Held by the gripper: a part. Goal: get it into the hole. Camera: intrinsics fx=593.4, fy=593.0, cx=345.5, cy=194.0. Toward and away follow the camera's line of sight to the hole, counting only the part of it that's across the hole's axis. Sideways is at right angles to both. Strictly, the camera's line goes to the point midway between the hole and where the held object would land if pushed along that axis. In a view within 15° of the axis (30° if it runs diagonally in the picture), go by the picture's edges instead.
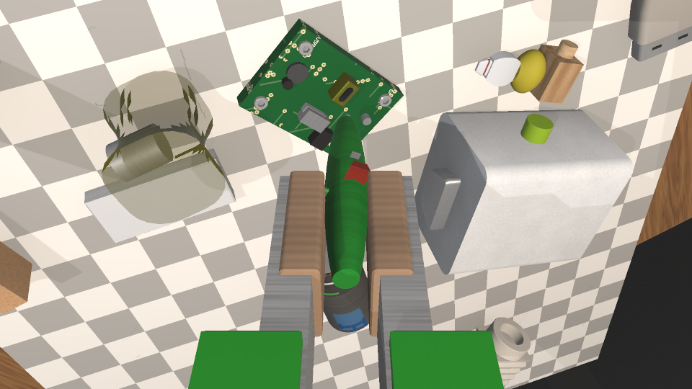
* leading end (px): (346, 116)
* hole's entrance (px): (346, 94)
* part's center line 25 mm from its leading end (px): (346, 159)
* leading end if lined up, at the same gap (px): (352, 107)
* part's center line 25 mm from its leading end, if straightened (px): (367, 160)
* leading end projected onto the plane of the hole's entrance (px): (339, 103)

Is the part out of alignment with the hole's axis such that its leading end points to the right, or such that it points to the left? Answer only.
right

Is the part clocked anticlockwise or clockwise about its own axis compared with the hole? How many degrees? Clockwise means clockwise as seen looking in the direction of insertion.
anticlockwise, 20°

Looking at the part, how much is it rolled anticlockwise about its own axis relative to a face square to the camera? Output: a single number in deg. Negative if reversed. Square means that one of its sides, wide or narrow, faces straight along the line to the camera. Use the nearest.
-22

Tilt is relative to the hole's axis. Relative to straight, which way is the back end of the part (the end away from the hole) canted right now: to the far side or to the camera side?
Camera side

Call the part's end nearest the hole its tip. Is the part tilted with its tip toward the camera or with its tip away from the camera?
It's tilted 9° with its tip away from the camera.

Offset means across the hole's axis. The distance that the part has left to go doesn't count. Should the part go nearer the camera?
Yes

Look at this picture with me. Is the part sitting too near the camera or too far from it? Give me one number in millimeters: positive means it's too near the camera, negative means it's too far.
-2 mm

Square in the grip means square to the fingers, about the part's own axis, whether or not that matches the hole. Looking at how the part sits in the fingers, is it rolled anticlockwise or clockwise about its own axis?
clockwise
